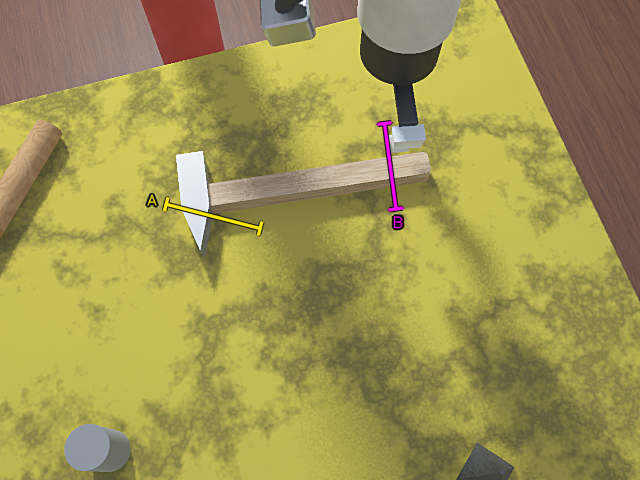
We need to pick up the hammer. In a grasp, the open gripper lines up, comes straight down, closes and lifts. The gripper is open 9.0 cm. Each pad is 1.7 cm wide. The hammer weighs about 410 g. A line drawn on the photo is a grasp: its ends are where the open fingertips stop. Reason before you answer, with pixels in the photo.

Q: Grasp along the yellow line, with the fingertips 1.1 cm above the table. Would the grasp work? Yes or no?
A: Open fingertips: (166, 204) and (260, 228)
Way in: clear.
The fingers overlap it by 1.4 cm from their tips.
Width at the pads: 3.0 cm
Once gripped, the pads press on it about 10° from head-on.
Weight: about 410 g
Center of mass: (211, 194), 2.0 cm horizontally from the middle of where it's gripped
The pads can hold that.
Answer: Yes
